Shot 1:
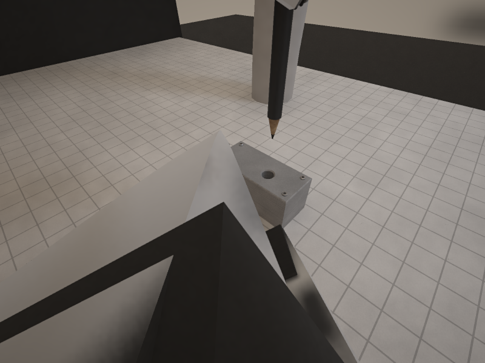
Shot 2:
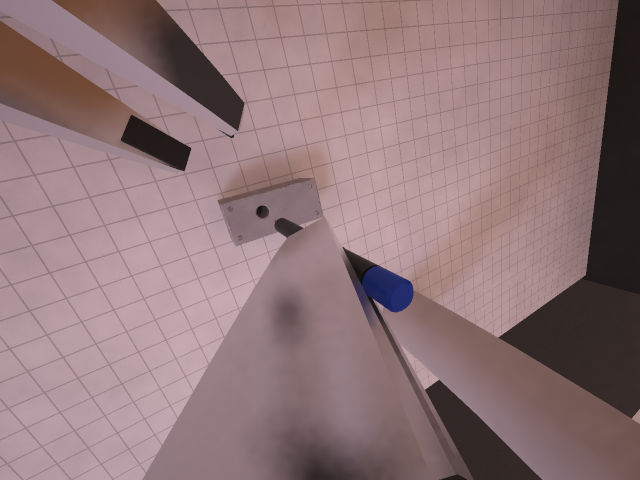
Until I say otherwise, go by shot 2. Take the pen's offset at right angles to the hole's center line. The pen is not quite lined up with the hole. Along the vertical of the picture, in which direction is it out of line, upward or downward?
Downward

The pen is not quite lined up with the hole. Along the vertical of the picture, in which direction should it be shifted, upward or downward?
Upward

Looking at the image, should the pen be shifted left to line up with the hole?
Yes

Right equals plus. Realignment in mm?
-1 mm
